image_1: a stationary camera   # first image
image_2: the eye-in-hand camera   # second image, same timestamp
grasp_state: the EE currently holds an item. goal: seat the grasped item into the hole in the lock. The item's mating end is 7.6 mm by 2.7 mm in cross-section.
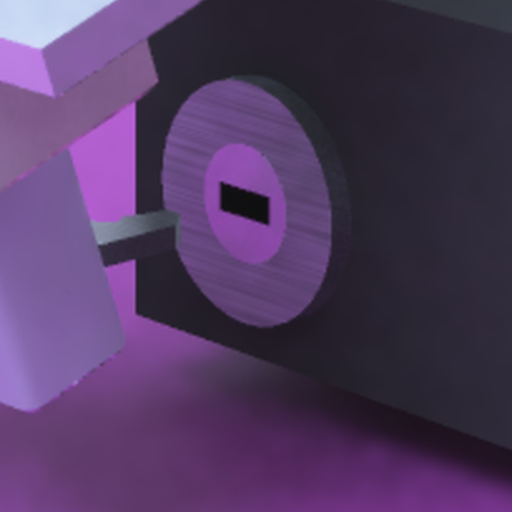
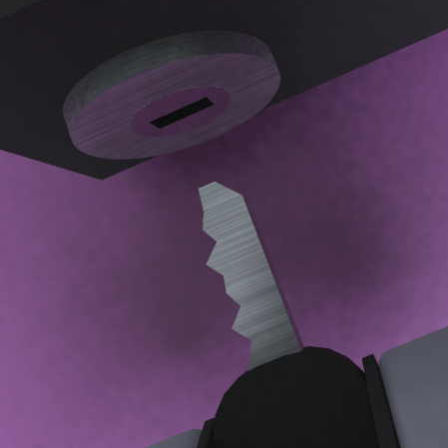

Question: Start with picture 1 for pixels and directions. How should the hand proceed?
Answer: It's lined up and straight, so slide it straight in.
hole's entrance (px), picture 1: [245, 203]
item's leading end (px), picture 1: [173, 223]
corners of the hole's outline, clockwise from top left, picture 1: [220, 181], [270, 197], [270, 226], [220, 209]
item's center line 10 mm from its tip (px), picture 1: [104, 241]
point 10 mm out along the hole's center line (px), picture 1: [178, 221]
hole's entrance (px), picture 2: [182, 112]
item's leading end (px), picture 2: [209, 186]
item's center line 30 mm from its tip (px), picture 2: [295, 419]
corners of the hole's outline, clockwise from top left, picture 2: [148, 122], [206, 96], [214, 104], [159, 128]
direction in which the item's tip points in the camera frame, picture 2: [-0.37, -0.91, 0.19]
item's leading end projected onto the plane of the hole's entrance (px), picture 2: [182, 113]
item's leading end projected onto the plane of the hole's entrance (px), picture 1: [245, 205]

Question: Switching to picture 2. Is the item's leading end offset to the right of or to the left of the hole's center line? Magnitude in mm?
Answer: 0.0 mm
